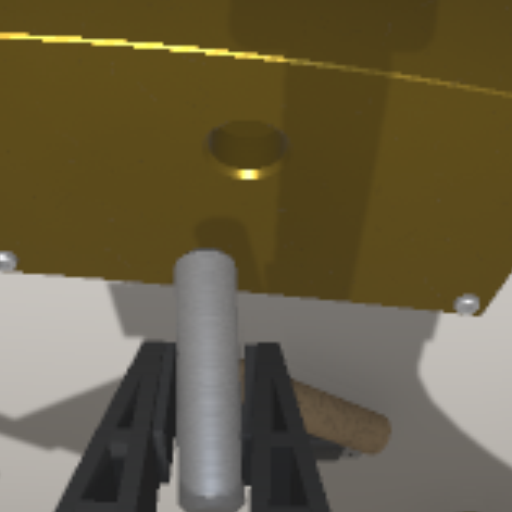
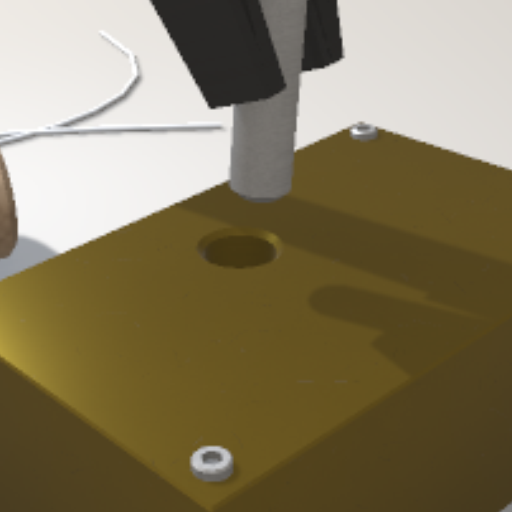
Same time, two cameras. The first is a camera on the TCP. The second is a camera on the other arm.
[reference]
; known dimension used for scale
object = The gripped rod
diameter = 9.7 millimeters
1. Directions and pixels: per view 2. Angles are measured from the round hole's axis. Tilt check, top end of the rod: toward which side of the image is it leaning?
Right
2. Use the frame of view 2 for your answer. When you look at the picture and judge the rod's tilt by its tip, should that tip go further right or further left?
The tip should go further right.
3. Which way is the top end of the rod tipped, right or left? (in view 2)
It's tipped right.
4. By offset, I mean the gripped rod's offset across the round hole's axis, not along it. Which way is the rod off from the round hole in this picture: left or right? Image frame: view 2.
right
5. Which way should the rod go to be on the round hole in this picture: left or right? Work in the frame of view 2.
left
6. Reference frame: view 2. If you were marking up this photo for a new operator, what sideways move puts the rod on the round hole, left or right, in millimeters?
Left, 3 mm
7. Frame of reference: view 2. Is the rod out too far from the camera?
No
